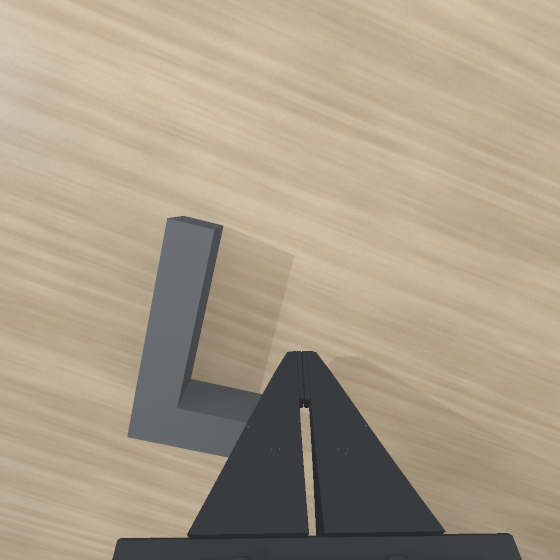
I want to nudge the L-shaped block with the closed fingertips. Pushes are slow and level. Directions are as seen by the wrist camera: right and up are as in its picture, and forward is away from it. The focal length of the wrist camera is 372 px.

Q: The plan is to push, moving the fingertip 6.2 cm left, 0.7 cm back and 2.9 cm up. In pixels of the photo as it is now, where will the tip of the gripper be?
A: [120, 272]

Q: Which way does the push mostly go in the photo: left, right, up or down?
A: left

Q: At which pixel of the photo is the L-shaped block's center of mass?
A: [189, 354]

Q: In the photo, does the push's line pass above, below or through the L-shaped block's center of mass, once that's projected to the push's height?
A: Above it

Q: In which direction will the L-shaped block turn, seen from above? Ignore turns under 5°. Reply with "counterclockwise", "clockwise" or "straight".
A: counterclockwise

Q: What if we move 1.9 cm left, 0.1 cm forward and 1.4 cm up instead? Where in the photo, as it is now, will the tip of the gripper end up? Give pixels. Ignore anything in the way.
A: [247, 314]

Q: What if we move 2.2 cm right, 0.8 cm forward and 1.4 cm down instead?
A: [359, 386]

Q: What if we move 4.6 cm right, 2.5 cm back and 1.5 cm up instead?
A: [462, 319]

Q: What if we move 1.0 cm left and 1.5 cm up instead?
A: [272, 312]
